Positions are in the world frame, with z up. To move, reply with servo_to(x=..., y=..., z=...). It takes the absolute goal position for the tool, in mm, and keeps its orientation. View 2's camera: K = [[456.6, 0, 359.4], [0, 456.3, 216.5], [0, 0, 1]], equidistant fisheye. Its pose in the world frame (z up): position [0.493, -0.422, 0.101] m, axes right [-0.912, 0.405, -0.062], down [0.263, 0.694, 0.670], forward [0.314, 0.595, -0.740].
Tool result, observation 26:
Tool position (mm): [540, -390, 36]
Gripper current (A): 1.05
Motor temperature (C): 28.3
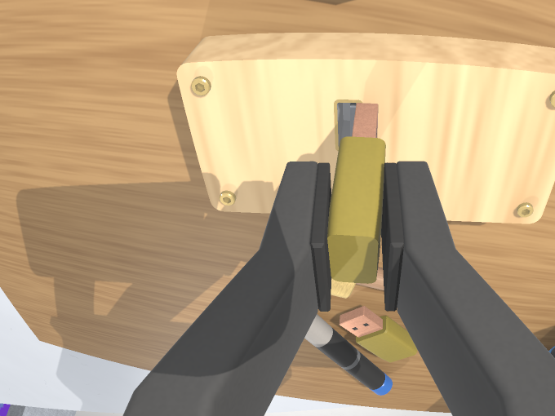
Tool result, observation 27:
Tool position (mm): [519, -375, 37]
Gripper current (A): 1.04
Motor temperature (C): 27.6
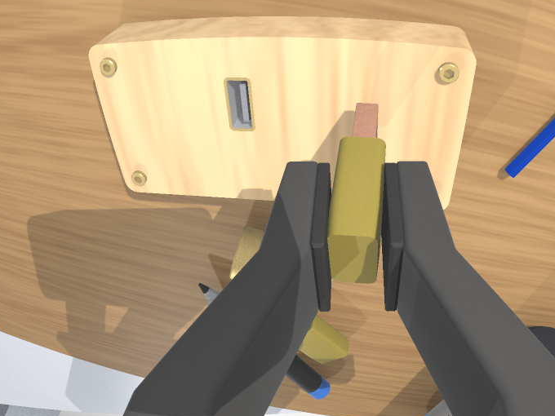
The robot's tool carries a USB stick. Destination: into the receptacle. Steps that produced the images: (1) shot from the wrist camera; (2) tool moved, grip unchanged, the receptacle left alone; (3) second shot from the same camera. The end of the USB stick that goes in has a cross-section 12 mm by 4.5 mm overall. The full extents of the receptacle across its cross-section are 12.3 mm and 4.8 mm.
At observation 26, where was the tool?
[540, -390, 36]
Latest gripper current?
1.04 A
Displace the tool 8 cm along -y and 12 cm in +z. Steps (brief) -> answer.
Now at [519, -375, 37]
Move by [0, -80, 120]
x: 519 + 0 = 519
y: -375 - 80 = -455
z: 37 + 120 = 157
So: servo_to(x=519, y=-455, z=157)
